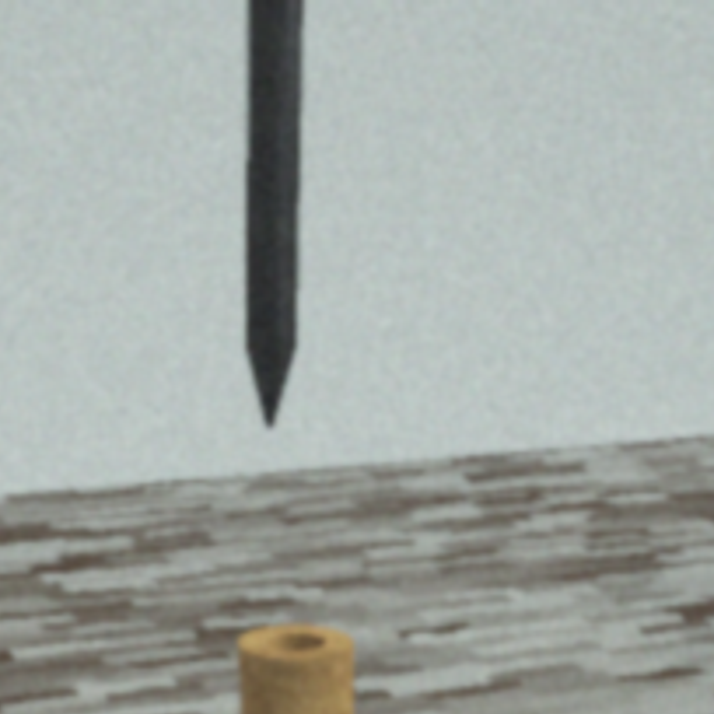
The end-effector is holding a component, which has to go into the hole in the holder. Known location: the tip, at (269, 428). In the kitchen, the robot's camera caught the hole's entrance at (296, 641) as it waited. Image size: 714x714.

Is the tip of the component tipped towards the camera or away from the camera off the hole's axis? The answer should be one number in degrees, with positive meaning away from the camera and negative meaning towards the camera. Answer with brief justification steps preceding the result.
If it were straight, the component would be seen about 79° from end-on
It's seen about 80° from end-on
Its tail end leans 80 - 79 = 1° away from the camera, so its tip points towards the camera
Answer: -1
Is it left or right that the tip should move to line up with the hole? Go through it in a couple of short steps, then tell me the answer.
Tip at (269, 428), hole at (296, 641)
Gap along the axis ≈ 11.9 mm
Pushed straight in, it lands at (270, 633)
Its miss has a component of 25.9 px left
Scale that way ≈ 17.12 px/mm
Offset = 25.9 / 17.12 = 1.5 mm
Answer: right
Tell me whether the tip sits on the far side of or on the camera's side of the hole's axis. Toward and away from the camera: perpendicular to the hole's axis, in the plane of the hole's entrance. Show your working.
Tip at (269, 428), hole at (296, 641)
Gap along the axis ≈ 11.9 mm
Pushed straight in, it lands at (270, 633)
Its miss has a component of 7.9 px away from the camera
Scale that way ≈ 5.09 px/mm
Offset = 7.9 / 5.09 = 1.6 mm
Answer: far side
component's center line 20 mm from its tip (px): (275, 35)
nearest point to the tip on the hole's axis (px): (296, 433)
